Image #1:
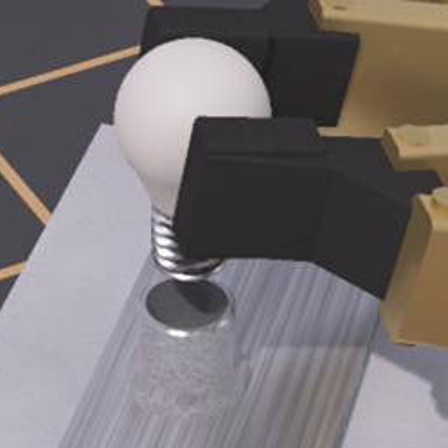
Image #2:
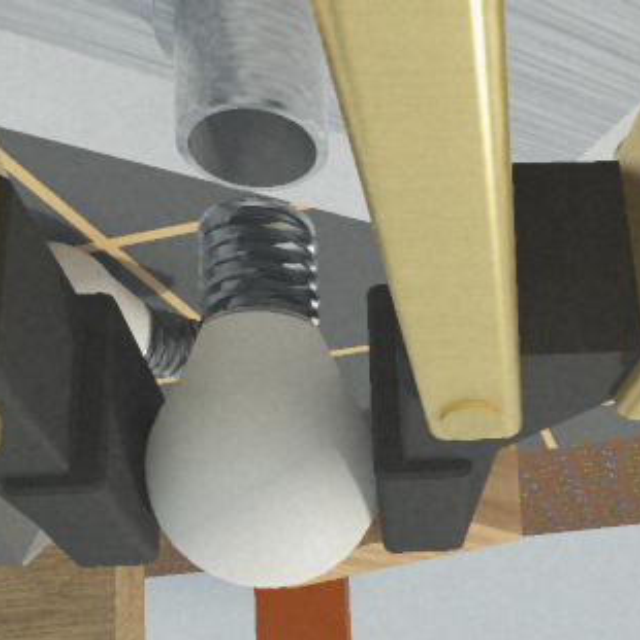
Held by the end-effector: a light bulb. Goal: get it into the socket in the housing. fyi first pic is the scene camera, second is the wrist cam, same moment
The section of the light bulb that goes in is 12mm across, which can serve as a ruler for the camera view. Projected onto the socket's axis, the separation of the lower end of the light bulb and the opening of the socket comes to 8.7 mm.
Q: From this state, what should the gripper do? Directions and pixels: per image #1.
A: It's lined up and straight, so push it straight in.
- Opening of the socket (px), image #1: (186,302)
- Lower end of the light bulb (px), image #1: (189,258)
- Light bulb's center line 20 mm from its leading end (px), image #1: (191,151)
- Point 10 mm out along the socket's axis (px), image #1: (187,251)
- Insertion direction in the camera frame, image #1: [0.04, 0.73, 0.68]
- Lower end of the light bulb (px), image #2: (257,227)
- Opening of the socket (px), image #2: (253,150)
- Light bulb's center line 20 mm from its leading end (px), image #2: (264,415)
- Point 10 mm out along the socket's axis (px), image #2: (255,240)
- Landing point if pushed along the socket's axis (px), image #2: (255,148)
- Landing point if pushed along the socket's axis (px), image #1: (189,302)
